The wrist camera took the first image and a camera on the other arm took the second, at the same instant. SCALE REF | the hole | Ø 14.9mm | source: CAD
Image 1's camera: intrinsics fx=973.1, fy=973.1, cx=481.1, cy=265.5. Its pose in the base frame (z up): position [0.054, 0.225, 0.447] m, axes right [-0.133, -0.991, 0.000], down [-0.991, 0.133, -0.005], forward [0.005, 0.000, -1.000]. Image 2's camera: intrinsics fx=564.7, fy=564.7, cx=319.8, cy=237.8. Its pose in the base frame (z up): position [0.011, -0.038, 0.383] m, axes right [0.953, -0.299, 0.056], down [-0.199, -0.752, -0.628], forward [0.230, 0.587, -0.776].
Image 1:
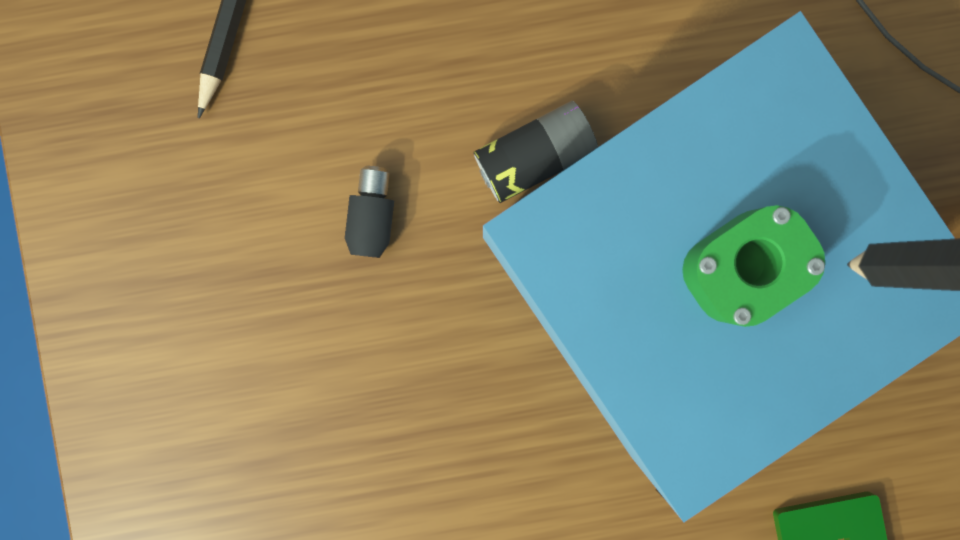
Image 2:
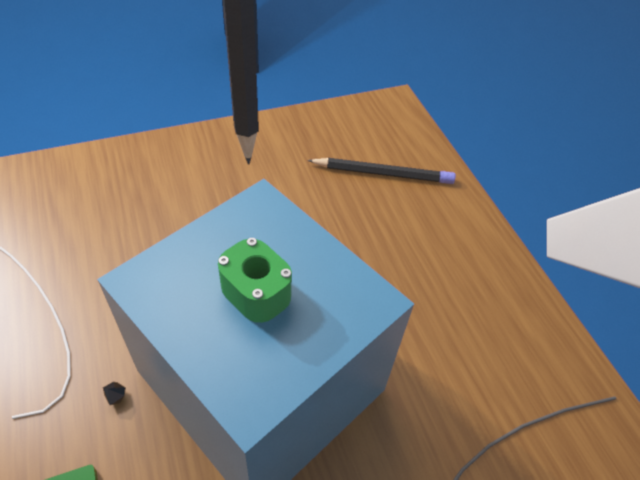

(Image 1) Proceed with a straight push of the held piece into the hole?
Yes. It's lined up and straight, so push it straight in.
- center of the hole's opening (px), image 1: x=759, y=262
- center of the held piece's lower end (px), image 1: x=849, y=264
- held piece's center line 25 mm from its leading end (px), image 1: x=893, y=264
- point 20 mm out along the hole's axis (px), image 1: x=778, y=261
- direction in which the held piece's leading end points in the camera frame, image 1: [0.00, 0.00, 1.00]
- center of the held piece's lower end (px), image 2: x=248, y=163
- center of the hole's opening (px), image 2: x=256, y=267
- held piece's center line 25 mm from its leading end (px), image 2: x=245, y=117
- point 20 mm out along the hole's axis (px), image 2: x=255, y=243
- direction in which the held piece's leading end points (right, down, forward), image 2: [-0.05, 0.63, 0.78]
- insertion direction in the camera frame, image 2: [-0.06, 0.63, 0.78]
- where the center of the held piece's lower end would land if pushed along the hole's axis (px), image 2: x=254, y=267
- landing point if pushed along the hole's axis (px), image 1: x=759, y=266
